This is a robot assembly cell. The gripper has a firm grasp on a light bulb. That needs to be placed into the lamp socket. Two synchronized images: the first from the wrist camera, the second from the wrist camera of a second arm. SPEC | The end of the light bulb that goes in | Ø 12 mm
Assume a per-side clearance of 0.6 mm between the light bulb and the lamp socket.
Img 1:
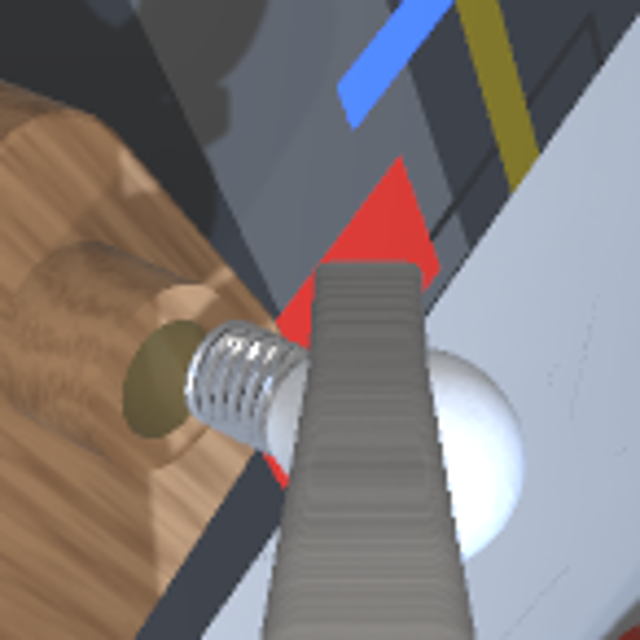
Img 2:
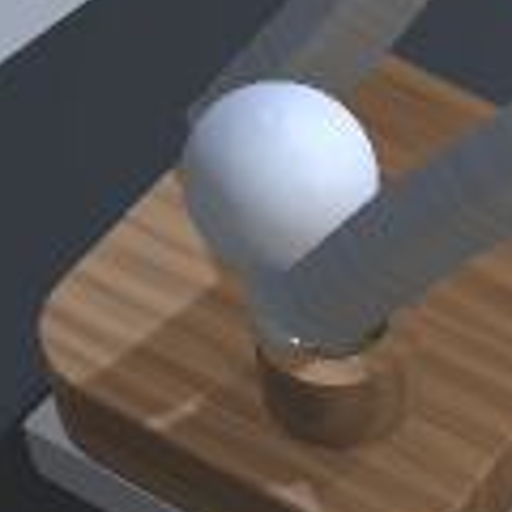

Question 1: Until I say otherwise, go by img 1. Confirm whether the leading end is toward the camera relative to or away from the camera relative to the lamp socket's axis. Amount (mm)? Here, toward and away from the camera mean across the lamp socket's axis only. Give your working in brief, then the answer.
Img 1: leading end at (221, 370), lamp socket at (168, 379)
Img 2: leading end at (296, 314), lamp socket at (335, 317)
Let g be the gap along the axis, d the offset away from img 1's camera, and s the offset downward in img 1
s ≈ -3.3 mm
In img 1 it looks 4.6 mm out along the axis: 0.78 g + 0.63 d + 0.01 s = 4.6
In img 2 it looks -4.7 mm across the axis (right is positive): -0.89 d + 0.45 s = -4.7
Solving: g = 3.0 mm, d = 3.6 mm
Answer: 3.6 mm away
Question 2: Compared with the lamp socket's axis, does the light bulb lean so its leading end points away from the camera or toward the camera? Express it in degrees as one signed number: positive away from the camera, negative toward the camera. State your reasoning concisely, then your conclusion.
If it were straight, the light bulb would be seen about 53° from end-on
It's seen about 53° from end-on
Its rear end leans 53 - 53 = 0°
Answer: 0
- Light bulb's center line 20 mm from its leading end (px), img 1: (367, 438)
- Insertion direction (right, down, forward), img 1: [-0.77, -0.37, 0.52]
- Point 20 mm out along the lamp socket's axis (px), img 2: (325, 216)
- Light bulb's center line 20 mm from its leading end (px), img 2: (284, 211)
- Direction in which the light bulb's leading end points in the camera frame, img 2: [-0.08, 0.52, 0.85]
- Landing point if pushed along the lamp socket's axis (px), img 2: (298, 328)
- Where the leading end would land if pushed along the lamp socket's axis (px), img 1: (201, 360)
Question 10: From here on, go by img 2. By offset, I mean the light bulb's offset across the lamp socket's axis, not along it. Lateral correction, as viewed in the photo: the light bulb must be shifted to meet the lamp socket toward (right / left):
Right
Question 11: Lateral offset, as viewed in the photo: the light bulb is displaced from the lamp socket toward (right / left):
Left
